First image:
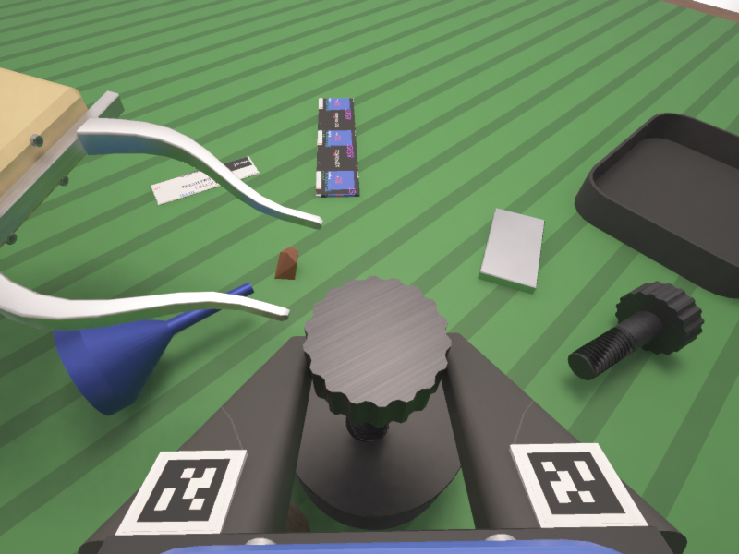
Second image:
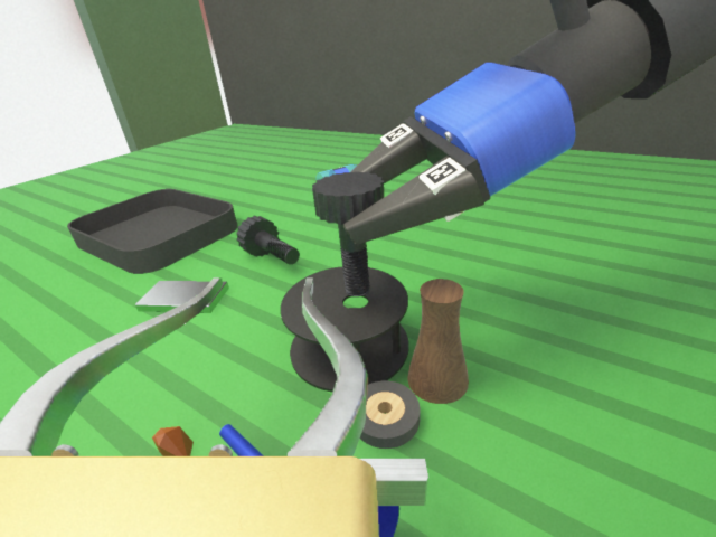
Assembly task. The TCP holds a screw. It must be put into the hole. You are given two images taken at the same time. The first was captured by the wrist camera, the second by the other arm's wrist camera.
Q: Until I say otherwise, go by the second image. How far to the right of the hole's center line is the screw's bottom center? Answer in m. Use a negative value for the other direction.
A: 0.0021
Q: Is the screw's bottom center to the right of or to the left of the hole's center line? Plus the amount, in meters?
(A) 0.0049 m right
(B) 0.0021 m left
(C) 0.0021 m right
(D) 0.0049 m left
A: C
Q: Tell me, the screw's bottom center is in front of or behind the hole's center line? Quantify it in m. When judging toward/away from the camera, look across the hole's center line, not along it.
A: 0.0021 m behind
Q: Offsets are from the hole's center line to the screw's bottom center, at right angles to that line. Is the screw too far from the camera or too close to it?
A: Too far from the camera, by 2.1 mm.
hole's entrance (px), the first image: [365, 421]
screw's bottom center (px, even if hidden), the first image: [370, 421]
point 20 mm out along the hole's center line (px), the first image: [366, 403]
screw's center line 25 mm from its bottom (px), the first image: [371, 398]
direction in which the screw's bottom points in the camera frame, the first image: [-0.03, 0.61, 0.79]
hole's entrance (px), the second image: [355, 300]
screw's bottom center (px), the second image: [357, 290]
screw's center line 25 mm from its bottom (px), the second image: [354, 255]
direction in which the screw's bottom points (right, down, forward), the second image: [0.08, 0.85, 0.52]
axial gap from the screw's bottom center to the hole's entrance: 0.0065 m
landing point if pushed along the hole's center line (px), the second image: [358, 298]
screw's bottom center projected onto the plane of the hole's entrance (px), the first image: [369, 427]
